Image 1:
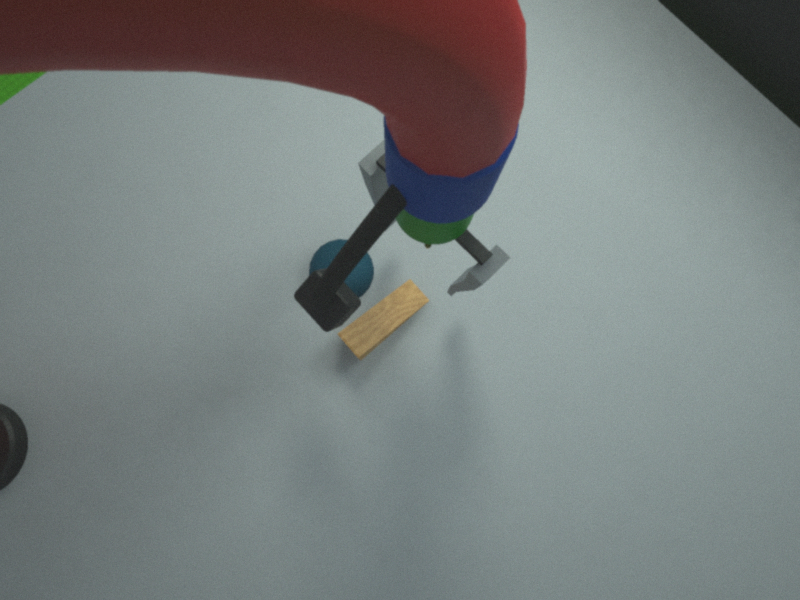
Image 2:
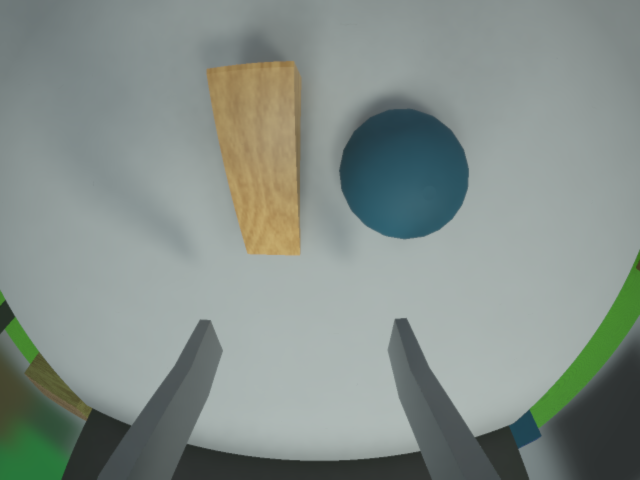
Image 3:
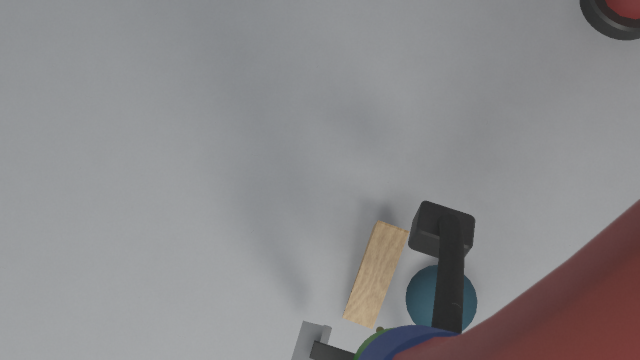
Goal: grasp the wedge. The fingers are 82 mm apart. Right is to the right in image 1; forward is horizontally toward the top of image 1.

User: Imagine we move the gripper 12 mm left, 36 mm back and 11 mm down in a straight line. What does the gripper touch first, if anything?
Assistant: Nothing
